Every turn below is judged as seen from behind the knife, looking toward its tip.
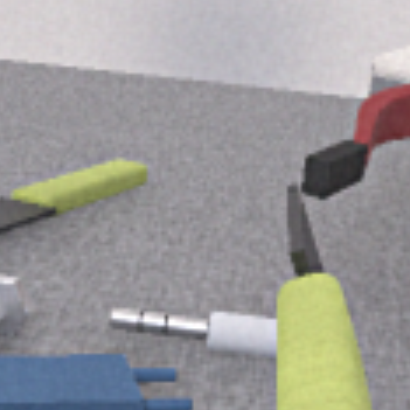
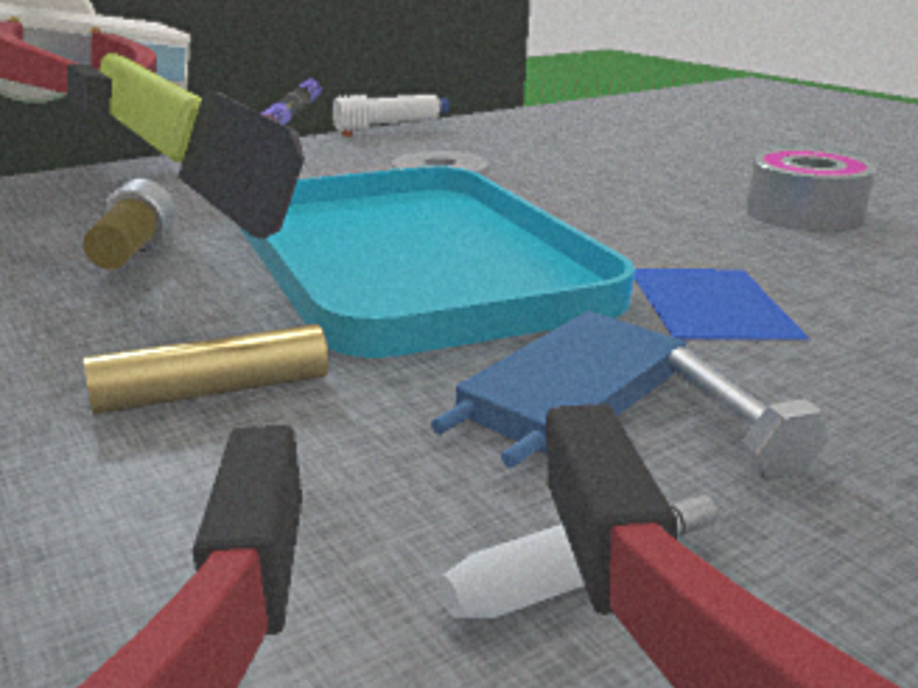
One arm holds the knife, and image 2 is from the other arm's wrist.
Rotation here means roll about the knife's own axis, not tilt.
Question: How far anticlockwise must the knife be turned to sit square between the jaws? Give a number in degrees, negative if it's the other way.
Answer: -12

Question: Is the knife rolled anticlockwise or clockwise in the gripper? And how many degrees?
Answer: 12° anticlockwise
